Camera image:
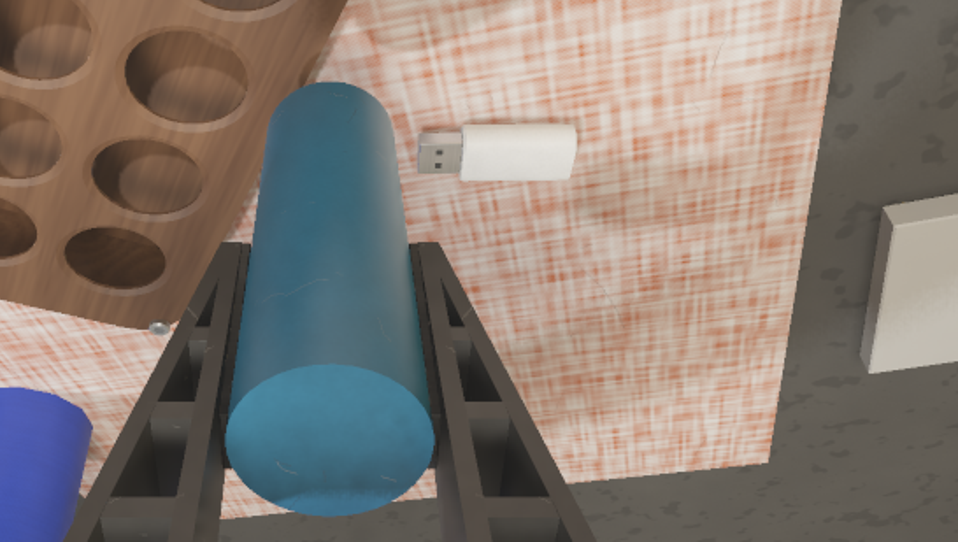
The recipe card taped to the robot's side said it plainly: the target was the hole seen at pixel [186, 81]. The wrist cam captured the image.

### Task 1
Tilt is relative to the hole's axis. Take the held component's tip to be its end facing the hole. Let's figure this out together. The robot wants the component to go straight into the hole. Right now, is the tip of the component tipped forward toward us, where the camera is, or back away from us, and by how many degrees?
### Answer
Back away from us, 16.3 degrees.
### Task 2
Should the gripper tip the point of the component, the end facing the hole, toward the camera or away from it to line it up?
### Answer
Toward the camera
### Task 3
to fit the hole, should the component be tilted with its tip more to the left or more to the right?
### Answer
left
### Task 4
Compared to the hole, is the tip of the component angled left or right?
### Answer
Right.
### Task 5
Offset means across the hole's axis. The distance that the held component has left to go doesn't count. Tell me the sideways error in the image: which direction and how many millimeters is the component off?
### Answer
Right, 32.5 mm
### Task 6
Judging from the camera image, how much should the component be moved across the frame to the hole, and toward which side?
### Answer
32.5 mm toward the left
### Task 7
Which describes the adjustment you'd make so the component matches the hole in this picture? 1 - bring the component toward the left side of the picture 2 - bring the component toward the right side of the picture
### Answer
1
